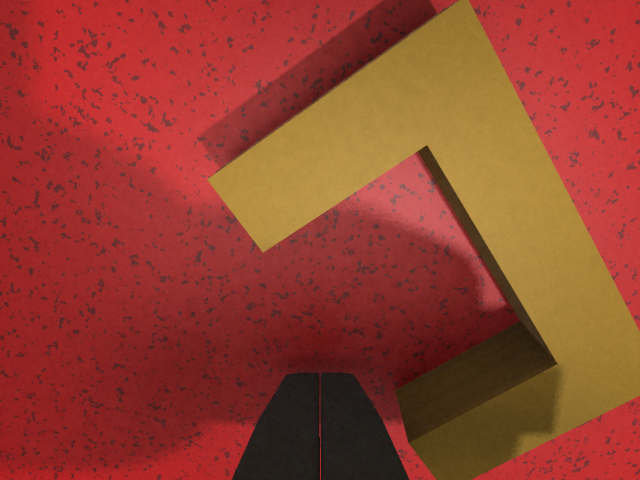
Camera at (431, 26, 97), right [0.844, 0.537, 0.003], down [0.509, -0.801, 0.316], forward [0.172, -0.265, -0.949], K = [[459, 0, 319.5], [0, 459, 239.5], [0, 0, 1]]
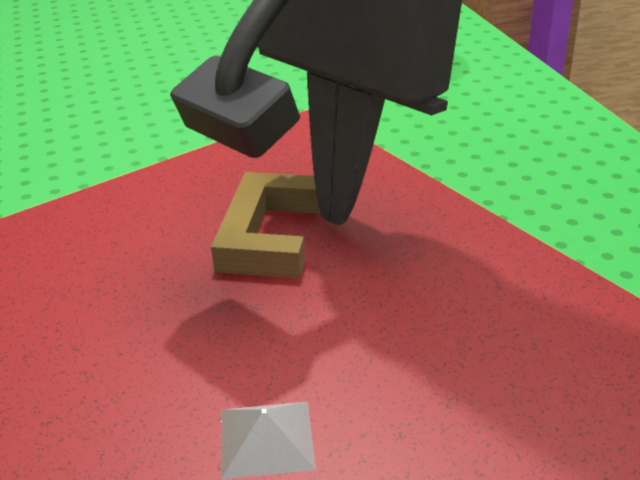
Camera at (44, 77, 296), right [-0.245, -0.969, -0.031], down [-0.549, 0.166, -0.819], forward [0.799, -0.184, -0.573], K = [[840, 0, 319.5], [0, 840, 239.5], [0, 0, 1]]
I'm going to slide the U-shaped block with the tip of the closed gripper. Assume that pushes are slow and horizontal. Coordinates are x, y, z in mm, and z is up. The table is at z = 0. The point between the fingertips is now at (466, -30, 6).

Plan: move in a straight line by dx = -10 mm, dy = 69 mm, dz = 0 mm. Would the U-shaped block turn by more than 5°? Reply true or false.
true

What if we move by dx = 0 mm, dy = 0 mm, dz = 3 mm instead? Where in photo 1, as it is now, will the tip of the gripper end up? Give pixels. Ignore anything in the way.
(320, 388)
